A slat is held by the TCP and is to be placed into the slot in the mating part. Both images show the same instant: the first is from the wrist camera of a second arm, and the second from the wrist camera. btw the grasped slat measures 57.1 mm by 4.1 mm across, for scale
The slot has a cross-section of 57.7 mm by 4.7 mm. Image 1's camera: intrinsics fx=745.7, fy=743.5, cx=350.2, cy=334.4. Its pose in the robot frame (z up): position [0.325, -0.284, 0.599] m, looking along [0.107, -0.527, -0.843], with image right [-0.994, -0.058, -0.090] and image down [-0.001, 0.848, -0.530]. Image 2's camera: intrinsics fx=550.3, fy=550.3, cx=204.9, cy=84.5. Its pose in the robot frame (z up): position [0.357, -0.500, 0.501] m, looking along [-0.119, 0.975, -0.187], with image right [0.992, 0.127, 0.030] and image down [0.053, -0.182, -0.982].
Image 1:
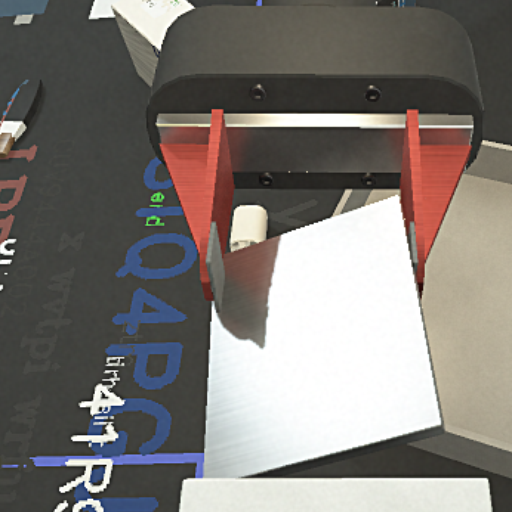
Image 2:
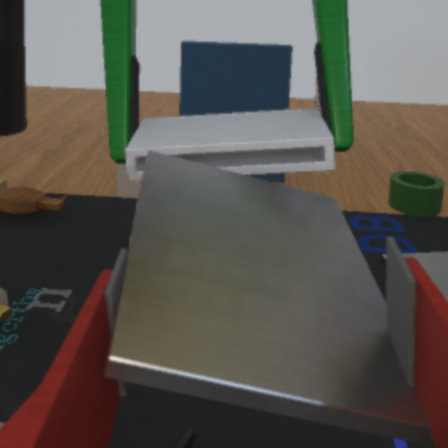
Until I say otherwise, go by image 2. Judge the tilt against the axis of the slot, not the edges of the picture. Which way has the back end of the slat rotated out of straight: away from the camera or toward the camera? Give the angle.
Away from the camera, 5°

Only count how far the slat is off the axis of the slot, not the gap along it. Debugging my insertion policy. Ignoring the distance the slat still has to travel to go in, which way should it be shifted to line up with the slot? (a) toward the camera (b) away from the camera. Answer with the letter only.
a

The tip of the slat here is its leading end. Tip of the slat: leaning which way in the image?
Left

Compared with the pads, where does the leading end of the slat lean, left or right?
Left

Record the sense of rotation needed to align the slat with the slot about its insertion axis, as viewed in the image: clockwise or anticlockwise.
anticlockwise

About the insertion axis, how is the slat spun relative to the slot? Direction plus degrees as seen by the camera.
CW 21°

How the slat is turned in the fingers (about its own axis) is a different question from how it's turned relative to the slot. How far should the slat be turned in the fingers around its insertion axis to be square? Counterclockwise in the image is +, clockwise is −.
21°

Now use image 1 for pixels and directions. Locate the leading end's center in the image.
(320, 461)

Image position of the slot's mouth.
(336, 487)

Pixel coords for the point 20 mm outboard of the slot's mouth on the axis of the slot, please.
(336, 405)

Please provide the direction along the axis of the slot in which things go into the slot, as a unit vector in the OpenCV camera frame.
[0.01, 0.83, -0.56]

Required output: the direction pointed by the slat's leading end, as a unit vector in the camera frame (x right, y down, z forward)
[0.08, 0.77, -0.64]

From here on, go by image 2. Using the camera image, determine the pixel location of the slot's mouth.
(229, 160)

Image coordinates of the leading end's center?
(241, 180)

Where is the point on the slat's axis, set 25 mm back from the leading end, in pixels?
(249, 227)

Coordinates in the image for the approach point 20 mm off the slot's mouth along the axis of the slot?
(228, 186)

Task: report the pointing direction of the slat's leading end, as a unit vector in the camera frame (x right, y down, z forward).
[-0.02, -0.31, 0.95]

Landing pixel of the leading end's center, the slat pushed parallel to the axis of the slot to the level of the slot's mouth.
(241, 170)

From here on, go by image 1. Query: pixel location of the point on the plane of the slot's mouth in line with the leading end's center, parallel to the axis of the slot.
(320, 494)

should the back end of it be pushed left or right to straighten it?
right

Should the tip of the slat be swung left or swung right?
It should be swung left.
